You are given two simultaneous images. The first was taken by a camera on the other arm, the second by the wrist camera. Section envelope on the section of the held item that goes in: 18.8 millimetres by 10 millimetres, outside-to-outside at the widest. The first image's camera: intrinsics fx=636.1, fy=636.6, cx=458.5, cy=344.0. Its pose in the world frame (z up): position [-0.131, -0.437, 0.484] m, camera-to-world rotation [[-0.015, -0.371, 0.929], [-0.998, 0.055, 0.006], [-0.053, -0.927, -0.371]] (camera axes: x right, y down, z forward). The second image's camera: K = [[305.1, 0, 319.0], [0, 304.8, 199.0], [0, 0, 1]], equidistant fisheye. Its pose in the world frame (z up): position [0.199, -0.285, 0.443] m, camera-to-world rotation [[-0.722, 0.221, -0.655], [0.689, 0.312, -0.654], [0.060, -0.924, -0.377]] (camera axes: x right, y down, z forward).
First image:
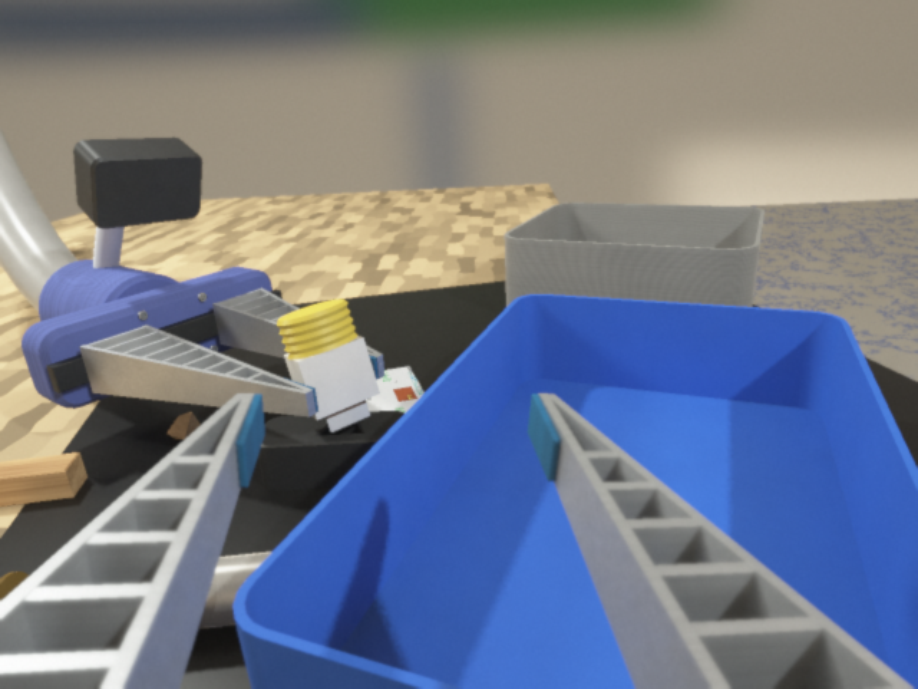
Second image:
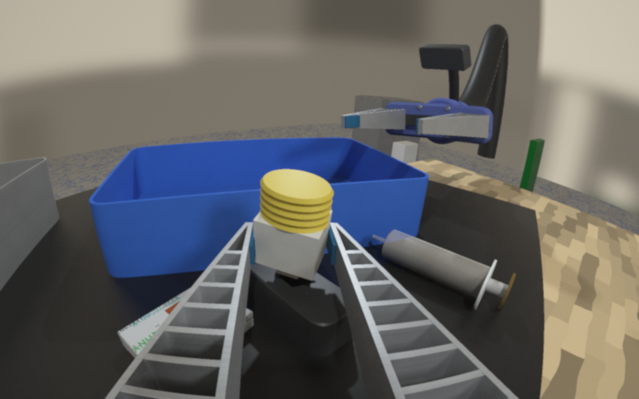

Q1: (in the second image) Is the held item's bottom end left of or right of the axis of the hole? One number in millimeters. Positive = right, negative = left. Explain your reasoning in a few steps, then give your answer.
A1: Bottom at (290, 269), hole at (293, 276)
Gap along the axis ≈ 2.8 mm
Pushed straight in, it lands at (289, 274)
Its miss has a component of 3.4 px left
Scale that way ≈ 1.94 px/mm
Offset = 3.4 / 1.94 = 1.8 mm
Answer: -1.8
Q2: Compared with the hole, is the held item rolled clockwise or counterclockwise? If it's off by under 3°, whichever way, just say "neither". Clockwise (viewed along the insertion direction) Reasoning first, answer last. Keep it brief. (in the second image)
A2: Across its bottom, its midline runs from (274, 264) to (305, 274)
Matched to the hole, that would run from (279, 259) to (300, 279)
So it's rolled about 31° counterclockwise
Answer: counterclockwise
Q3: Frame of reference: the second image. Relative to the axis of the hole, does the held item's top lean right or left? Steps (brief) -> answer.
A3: Bottom at (290, 269)
50 mm back along its center line: (296, 187)
If it were straight, that would be at (292, 176)
The difference has a component of 4.8 px right
At about 2.35 px/mm, that's 4.8 / 2.35 = 2.0 mm
Its top leans asin(2.0 / 50) = 2° that way, so its bottom points left
Answer: right
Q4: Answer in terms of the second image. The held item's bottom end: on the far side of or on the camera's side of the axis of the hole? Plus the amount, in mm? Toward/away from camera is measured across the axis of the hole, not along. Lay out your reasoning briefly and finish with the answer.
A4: The second image: bottom at (290, 269), hole at (293, 276)
The first image: bottom at (347, 421), hole at (341, 427)
Let g be the gap along the axis, d the offset away from the second image's camera, and s the offset to the right in the second image
s ≈ -1.8 mm
In the second image it looks 3.5 mm out along the axis: 0.8 g + 0.6 d = 3.5
In the first image it looks 2.2 mm out along the axis: 0.88 g - 0.37 d - 0.29 s = 2.2
Solving: g = 2.8 mm, d = 2.1 mm
Answer: 2.1 mm to the far side
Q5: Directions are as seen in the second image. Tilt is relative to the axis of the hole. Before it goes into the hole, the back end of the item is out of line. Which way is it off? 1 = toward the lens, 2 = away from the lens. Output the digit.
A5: 1
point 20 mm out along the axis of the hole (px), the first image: (336, 386)
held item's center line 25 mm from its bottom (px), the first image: (330, 369)
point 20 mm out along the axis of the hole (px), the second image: (294, 243)
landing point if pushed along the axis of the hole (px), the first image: (347, 427)
